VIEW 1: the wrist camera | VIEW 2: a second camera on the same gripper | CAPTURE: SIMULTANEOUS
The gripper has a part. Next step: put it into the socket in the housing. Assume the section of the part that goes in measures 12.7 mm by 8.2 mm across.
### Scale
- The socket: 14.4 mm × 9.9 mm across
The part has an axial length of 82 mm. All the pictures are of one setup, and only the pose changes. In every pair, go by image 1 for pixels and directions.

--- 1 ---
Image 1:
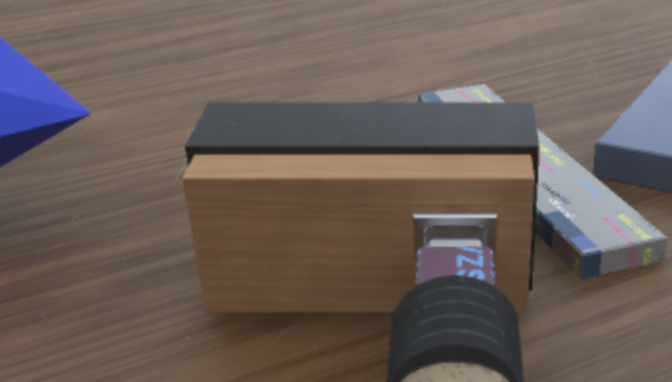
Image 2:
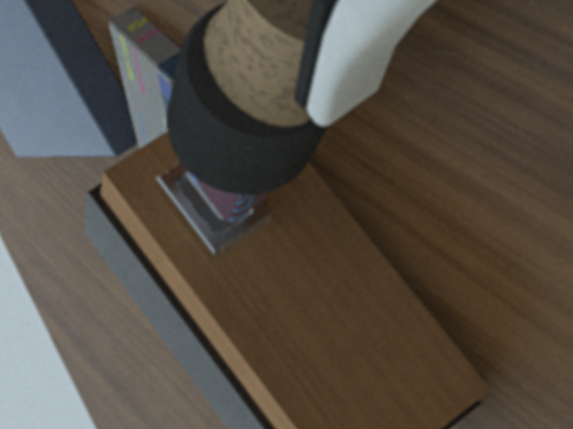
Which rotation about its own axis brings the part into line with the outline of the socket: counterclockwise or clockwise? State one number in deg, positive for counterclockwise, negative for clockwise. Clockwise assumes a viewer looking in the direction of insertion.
0.0

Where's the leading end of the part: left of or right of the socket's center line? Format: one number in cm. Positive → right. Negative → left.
0.00

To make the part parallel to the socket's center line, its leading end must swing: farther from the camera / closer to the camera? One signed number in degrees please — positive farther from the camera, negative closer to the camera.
0.0
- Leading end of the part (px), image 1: (455, 253)
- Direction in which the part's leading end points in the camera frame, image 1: [0.00, -0.59, 0.81]

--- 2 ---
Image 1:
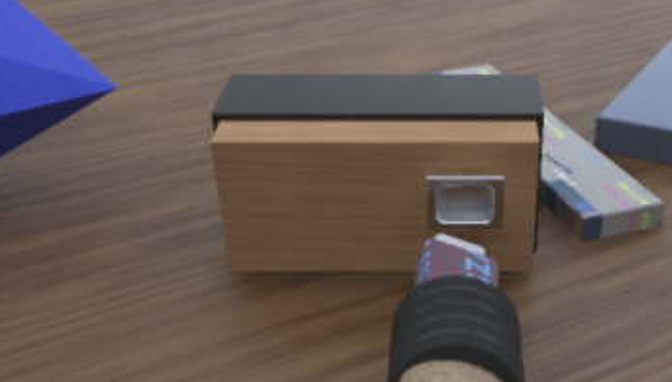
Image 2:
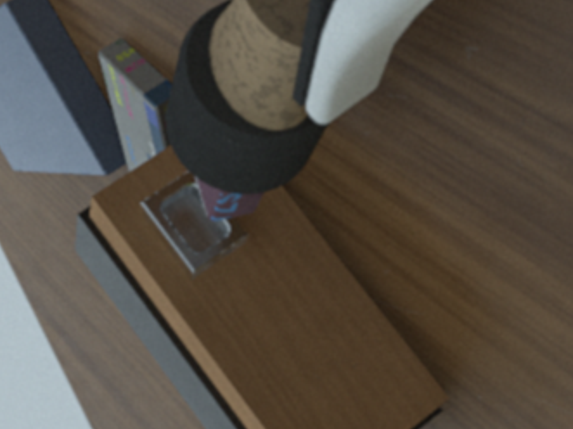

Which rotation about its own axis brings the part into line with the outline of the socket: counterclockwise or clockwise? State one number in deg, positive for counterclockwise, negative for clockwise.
20.7

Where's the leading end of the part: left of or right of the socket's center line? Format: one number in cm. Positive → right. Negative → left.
-0.24

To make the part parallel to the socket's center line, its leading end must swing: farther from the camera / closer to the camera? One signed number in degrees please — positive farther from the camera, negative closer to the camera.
0.0
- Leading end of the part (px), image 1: (455, 253)
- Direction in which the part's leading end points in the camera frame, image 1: [0.00, -0.59, 0.81]

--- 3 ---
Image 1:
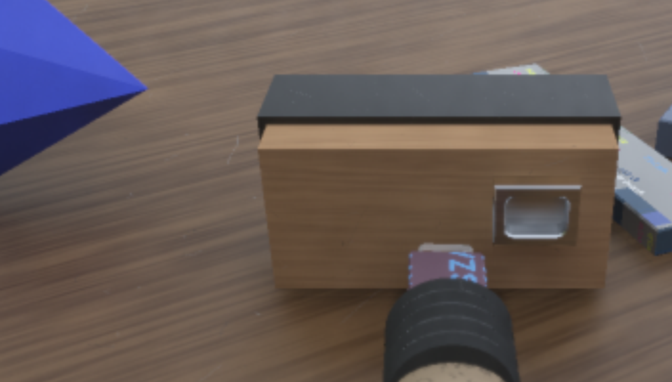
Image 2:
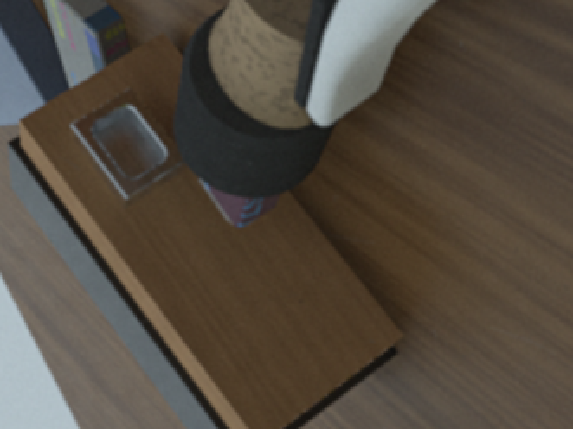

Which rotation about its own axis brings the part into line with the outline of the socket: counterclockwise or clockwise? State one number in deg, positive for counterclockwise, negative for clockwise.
3.0

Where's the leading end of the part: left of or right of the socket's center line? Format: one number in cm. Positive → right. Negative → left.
-2.22

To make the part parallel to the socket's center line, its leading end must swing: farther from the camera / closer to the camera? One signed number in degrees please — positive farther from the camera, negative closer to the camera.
-0.9
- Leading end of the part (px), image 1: (445, 258)
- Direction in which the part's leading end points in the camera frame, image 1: [-0.03, -0.57, 0.82]
